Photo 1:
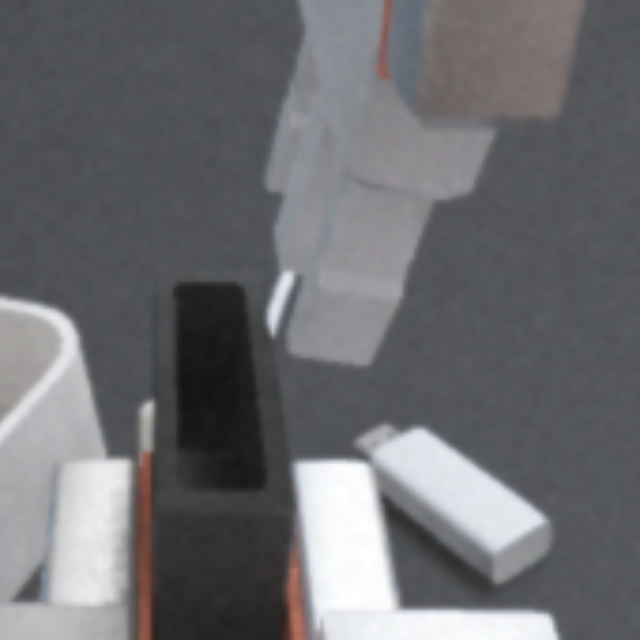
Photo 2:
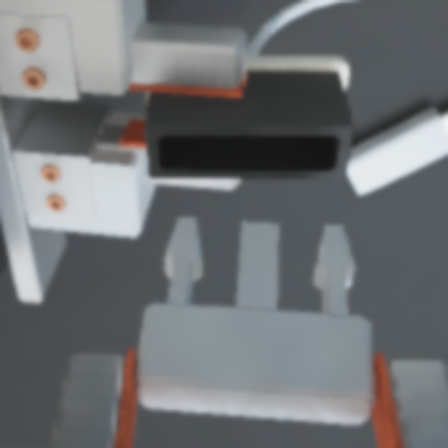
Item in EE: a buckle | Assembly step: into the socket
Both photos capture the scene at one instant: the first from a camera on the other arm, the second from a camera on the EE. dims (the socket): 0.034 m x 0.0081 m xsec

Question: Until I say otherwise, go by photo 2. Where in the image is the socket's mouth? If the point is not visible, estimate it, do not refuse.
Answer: (247, 153)

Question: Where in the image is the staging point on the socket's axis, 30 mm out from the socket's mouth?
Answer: (253, 264)

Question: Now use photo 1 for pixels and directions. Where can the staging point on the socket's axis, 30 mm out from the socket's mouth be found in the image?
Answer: (227, 102)

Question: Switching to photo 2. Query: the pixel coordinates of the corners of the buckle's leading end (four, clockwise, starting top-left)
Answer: (178, 216), (344, 225), (338, 249), (180, 240)

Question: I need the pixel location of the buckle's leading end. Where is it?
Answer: (259, 233)

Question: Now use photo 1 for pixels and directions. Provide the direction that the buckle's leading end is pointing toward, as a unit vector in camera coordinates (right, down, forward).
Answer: [-0.15, 0.79, 0.59]

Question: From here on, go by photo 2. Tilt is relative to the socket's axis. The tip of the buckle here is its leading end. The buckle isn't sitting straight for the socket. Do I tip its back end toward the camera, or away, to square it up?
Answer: Toward

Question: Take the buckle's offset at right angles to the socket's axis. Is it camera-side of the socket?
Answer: No.

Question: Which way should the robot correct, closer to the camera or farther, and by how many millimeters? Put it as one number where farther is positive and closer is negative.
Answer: -9.2 mm

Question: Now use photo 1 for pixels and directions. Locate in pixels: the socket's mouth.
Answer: (215, 373)

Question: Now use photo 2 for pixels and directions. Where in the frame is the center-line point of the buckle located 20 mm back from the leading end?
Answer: (255, 326)

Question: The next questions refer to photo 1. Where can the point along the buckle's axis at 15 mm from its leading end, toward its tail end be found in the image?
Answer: (355, 126)

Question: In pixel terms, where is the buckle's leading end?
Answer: (311, 259)

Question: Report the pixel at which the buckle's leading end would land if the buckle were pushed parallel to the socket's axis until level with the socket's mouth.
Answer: (302, 361)

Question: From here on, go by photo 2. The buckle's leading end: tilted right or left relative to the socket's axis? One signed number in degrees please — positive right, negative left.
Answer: 5

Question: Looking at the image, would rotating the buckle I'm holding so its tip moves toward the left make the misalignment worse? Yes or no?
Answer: No

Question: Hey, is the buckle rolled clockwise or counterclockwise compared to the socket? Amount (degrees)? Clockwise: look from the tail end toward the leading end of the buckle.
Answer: 0°

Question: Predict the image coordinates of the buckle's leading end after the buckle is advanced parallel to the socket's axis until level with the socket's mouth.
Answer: (256, 191)

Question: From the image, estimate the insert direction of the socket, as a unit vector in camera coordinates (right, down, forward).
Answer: [0.05, -0.66, 0.75]

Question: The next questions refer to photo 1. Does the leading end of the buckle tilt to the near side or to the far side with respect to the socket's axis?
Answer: Far side

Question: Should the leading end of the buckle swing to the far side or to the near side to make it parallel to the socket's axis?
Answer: Near side
